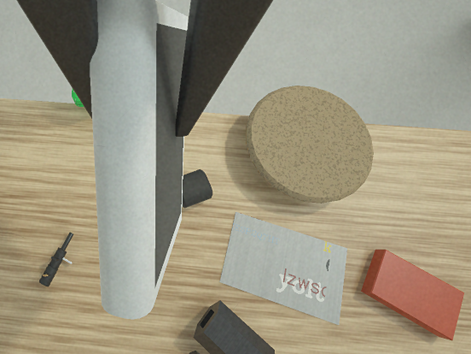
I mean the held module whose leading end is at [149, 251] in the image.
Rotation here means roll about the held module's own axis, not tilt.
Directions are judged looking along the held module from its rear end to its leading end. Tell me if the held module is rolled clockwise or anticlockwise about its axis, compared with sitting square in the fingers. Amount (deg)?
Clockwise, 16°

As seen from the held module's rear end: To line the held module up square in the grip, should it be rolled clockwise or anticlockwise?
Anticlockwise

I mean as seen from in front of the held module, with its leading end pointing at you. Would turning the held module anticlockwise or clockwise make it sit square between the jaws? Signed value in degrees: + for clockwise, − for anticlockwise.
16
